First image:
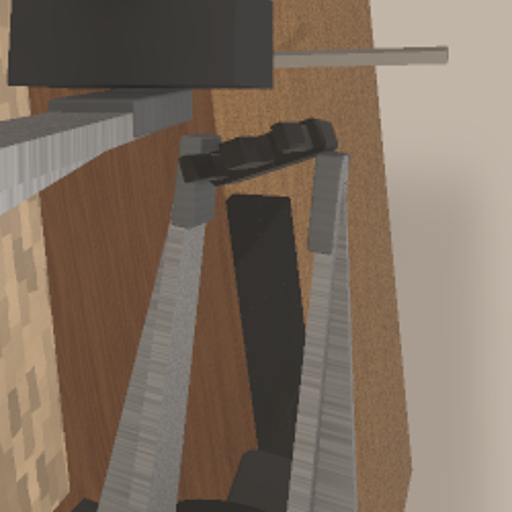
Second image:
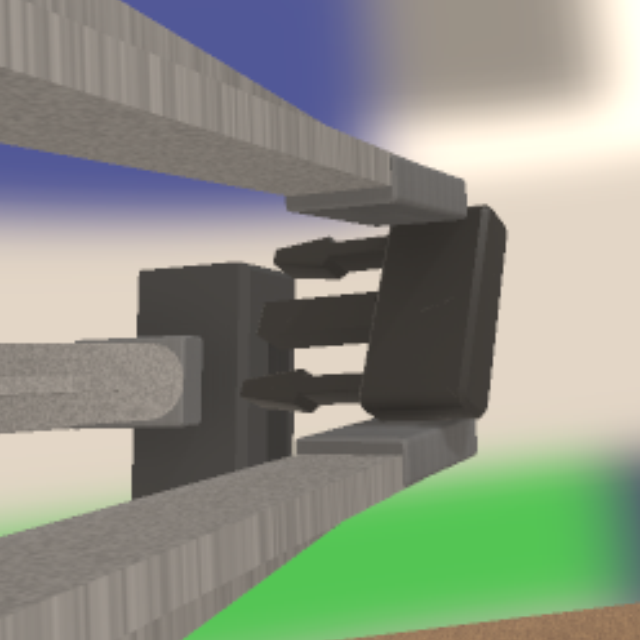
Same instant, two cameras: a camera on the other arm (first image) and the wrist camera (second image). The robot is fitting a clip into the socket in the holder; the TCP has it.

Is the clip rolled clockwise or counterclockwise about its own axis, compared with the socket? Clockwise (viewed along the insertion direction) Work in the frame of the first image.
clockwise

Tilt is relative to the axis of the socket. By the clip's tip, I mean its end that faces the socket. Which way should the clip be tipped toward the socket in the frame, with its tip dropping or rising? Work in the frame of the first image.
dropping

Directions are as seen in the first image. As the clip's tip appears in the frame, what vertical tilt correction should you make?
Tip tilted down

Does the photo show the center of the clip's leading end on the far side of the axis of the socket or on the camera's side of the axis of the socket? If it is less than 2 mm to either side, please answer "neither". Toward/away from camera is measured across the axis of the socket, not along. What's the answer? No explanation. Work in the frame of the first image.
camera's side

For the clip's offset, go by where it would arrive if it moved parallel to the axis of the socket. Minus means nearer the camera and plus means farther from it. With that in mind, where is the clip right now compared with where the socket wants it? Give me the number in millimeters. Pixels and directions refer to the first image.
-11.3 mm

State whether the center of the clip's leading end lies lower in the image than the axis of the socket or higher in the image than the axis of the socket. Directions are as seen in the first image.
lower

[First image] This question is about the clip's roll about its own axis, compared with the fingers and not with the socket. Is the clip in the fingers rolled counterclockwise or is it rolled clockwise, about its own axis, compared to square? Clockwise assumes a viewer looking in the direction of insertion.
clockwise
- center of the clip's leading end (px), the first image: x=232, y=153
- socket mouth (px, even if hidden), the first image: x=168, y=38
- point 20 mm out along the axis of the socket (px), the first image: x=200, y=46
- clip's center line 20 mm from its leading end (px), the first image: x=257, y=152
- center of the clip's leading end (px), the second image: x=270, y=326
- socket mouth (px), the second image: x=278, y=387
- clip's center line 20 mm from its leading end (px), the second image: x=363, y=318
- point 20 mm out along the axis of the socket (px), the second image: x=358, y=384
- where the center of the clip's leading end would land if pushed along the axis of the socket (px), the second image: x=191, y=331
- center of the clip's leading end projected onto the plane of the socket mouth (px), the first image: x=206, y=158
